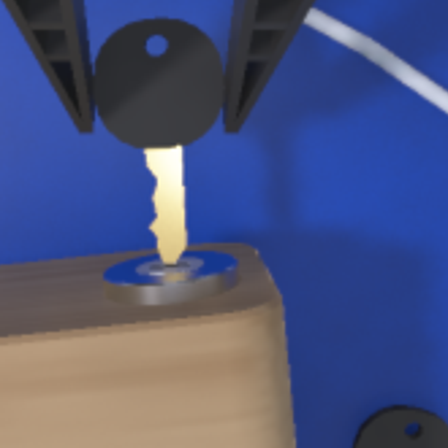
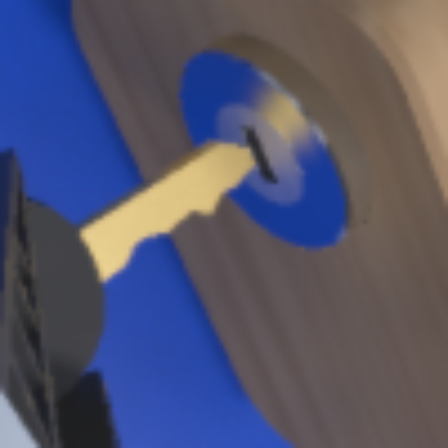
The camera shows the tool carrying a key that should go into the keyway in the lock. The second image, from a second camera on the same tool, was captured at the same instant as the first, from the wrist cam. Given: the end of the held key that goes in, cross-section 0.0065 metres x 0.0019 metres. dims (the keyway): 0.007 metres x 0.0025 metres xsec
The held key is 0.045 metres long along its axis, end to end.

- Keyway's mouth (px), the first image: (169, 266)
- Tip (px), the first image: (169, 262)
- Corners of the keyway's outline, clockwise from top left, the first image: (150, 266), (189, 262), (189, 265), (150, 269)
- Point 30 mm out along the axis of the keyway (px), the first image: (151, 102)
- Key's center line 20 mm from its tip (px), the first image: (162, 154)
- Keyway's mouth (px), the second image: (259, 154)
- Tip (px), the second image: (246, 154)
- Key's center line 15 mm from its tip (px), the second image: (133, 226)
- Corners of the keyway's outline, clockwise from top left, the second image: (240, 125), (254, 128), (278, 184), (263, 180)
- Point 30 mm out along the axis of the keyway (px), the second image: (43, 322)
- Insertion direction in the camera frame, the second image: [0.76, -0.58, 0.30]
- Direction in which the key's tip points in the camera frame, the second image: [0.82, -0.52, 0.25]
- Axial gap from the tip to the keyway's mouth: 0.3 mm
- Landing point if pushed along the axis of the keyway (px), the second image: (248, 152)
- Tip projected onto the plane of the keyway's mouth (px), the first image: (169, 263)
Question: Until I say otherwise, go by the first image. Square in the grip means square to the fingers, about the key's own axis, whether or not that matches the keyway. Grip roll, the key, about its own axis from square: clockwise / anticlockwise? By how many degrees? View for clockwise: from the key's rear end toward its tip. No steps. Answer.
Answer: Clockwise, 3 deg
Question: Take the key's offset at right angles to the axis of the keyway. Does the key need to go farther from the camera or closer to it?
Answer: Closer to the camera, by 1.8 mm.
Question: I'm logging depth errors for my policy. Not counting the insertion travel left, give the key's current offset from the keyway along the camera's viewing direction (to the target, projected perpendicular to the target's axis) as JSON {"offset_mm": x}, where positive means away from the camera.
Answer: {"offset_mm": 1.8}
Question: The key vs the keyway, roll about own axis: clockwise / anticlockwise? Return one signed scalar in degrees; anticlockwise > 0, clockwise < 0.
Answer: -2
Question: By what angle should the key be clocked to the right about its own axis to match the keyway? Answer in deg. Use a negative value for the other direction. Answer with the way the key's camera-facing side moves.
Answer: +2
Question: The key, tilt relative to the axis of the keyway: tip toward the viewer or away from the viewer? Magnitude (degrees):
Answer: Toward, 5 deg
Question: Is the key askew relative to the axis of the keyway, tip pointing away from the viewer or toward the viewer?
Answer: Toward
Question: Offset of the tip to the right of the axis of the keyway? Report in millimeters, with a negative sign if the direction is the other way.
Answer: 0.0
